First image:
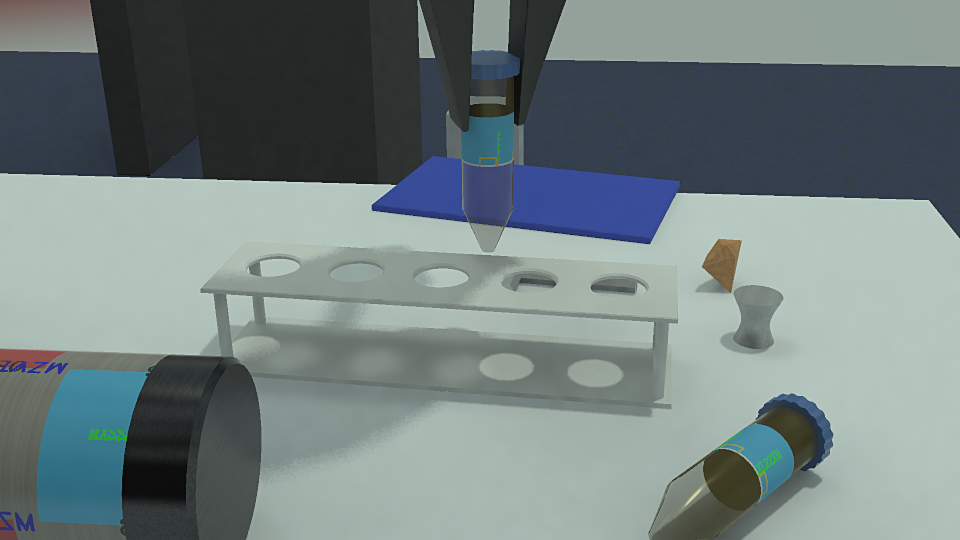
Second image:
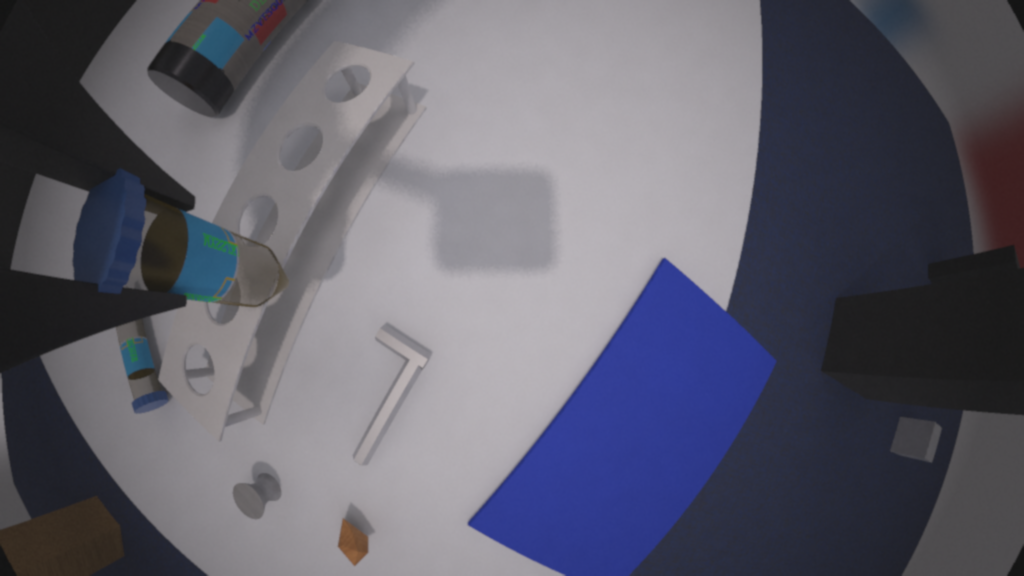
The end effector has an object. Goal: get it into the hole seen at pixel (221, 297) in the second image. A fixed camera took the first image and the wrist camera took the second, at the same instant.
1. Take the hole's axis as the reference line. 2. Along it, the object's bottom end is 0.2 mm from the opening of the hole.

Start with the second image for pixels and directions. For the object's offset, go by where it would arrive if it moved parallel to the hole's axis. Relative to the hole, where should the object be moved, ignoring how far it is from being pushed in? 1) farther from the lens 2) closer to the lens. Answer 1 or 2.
1

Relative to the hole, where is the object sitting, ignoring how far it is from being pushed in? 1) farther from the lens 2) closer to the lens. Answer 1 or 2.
2
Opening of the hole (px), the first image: [528, 280]
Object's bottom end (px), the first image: [488, 250]
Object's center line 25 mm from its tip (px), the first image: [487, 195]
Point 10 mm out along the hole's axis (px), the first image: [529, 257]
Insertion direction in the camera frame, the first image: [0.01, 0.91, 0.41]
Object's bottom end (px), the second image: [283, 282]
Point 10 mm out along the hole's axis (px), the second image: [206, 295]
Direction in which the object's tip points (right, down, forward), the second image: [-0.06, 0.11, 0.99]
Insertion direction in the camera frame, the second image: [-0.06, 0.11, 0.99]
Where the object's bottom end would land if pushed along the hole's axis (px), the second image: [283, 282]
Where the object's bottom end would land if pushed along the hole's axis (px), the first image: [488, 250]
